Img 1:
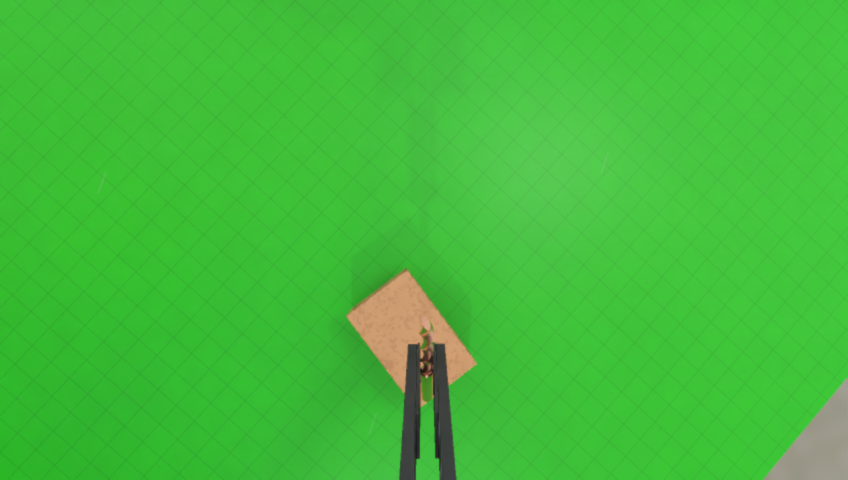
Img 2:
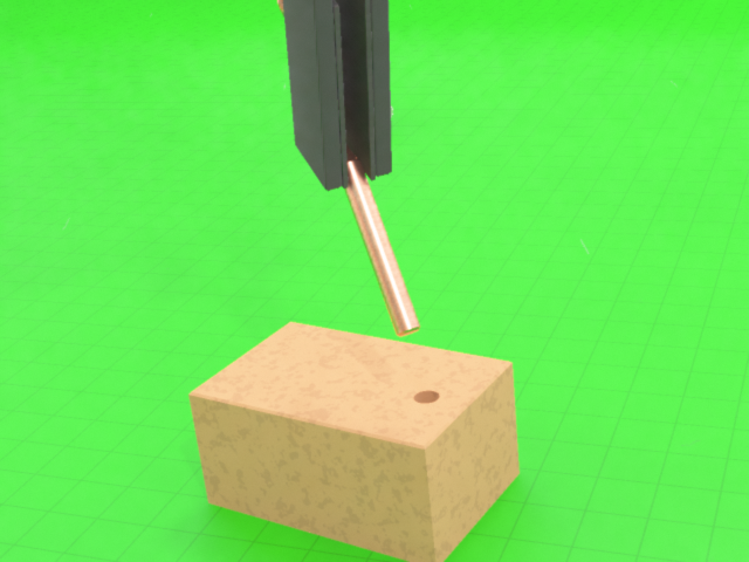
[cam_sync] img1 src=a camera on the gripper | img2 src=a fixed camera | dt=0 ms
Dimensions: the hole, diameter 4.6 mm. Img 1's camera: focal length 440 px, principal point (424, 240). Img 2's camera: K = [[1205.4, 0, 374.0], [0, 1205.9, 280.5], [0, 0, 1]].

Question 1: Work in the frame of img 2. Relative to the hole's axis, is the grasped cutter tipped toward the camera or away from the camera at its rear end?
Away
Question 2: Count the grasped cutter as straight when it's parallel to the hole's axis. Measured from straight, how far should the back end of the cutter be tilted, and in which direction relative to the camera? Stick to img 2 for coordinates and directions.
31°, toward the camera
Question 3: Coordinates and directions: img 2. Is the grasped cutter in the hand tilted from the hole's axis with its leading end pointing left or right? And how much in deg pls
Right, 14°
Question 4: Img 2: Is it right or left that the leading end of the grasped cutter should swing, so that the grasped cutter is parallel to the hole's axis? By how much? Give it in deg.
Left, 14°
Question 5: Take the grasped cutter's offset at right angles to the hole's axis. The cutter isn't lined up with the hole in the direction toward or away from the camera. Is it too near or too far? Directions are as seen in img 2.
Too near
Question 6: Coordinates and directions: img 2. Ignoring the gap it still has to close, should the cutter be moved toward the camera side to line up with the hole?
No
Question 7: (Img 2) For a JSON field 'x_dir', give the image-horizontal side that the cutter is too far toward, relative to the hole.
left
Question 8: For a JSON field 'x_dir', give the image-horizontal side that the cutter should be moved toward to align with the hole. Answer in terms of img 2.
right
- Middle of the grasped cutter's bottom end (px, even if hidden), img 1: (426, 396)
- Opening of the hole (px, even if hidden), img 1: (433, 374)
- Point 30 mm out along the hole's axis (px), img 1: (439, 398)
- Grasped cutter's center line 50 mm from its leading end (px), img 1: (426, 349)
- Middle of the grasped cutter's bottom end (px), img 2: (409, 333)
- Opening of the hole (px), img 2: (426, 397)
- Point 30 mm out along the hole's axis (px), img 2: (411, 237)
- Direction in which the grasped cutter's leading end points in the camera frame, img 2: [0.33, 0.93, -0.15]
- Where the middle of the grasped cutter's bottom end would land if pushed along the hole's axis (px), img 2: (417, 412)
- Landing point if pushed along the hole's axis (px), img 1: (424, 384)
